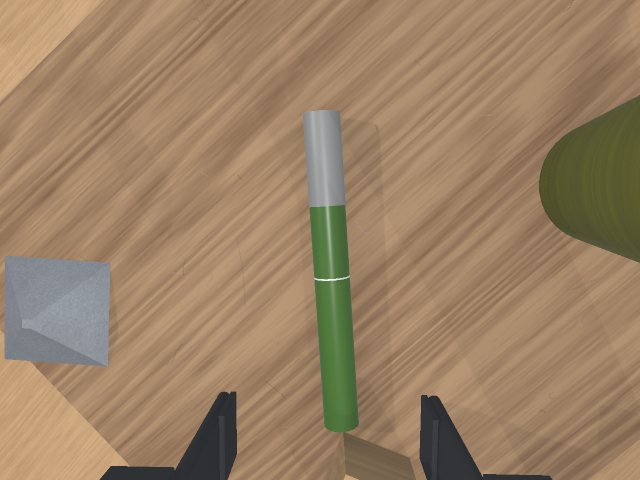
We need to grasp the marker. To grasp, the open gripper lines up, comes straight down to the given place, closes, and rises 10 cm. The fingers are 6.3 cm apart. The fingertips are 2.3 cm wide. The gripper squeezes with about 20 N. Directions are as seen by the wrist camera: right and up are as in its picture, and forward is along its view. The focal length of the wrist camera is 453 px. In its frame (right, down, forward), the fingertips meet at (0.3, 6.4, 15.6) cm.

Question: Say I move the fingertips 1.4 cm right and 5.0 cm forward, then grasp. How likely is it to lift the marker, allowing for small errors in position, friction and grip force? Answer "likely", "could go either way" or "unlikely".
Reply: could go either way

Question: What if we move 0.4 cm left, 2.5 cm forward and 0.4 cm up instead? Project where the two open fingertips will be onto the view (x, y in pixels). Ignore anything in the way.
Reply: (238, 388) and (396, 391)

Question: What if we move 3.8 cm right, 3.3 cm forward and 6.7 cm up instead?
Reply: (341, 230) and (493, 231)
